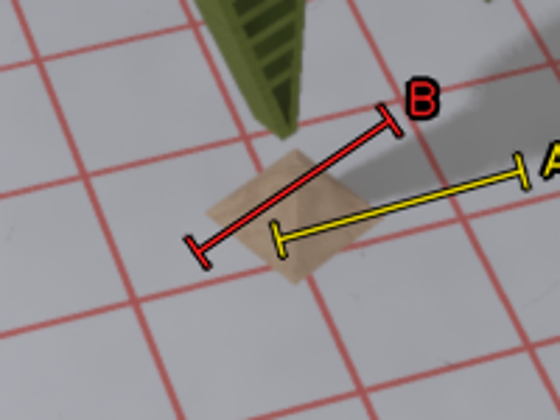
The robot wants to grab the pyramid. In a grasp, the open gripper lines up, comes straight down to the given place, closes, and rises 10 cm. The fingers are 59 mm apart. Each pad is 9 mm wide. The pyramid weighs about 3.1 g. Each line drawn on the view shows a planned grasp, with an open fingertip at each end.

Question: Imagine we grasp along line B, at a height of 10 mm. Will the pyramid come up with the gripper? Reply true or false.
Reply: false
